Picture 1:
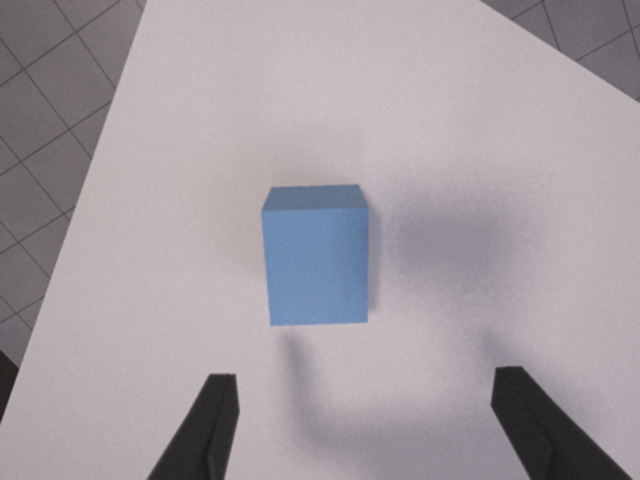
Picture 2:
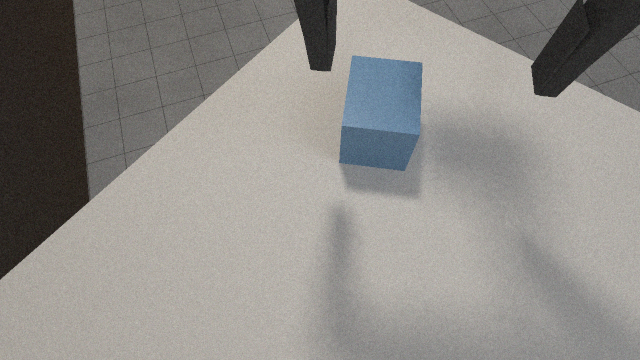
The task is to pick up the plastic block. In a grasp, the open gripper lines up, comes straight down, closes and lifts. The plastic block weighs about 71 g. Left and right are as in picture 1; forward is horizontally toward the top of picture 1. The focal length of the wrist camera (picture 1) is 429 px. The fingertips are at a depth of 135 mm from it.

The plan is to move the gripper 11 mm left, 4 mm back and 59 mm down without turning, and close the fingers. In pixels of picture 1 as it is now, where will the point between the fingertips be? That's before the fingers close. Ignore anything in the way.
(325, 308)

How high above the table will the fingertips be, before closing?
24 mm

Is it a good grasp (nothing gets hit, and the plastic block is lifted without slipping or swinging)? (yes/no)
yes
